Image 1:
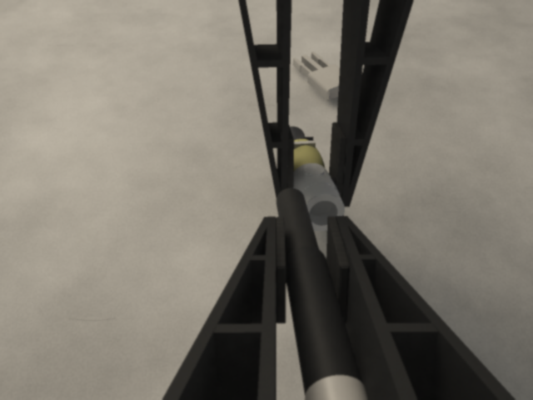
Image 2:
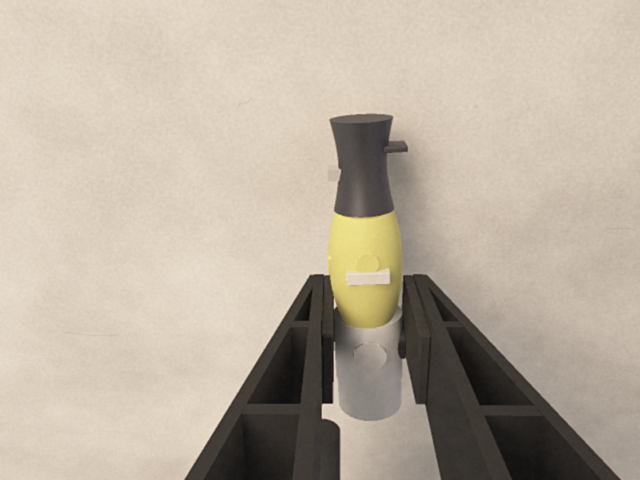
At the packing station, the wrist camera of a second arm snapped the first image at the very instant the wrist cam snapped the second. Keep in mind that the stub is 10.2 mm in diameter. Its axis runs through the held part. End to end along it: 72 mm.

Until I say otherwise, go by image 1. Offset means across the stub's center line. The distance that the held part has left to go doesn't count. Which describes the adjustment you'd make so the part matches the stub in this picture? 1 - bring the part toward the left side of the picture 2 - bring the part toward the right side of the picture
1
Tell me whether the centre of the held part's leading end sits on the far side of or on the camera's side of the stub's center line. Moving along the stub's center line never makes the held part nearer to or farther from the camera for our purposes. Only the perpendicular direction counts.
Far side
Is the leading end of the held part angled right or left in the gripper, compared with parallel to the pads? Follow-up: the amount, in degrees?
2.6° right
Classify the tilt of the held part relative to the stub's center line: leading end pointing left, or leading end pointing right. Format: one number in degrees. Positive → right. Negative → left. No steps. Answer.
+2.6
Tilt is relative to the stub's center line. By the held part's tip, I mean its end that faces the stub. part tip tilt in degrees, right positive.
2.6
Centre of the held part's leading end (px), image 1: (323, 213)
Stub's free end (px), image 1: (290, 200)
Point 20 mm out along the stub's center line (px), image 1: (284, 175)
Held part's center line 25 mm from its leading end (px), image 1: (310, 182)
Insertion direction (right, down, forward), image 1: [0.07, 0.50, -0.86]
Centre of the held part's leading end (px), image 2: (370, 402)
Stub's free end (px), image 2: (320, 431)
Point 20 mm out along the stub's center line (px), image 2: (319, 361)
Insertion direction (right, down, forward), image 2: [0.01, 0.94, 0.35]
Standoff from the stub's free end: 0.0031 m
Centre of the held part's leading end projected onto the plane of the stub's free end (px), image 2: (369, 412)
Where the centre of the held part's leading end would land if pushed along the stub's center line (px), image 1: (325, 217)
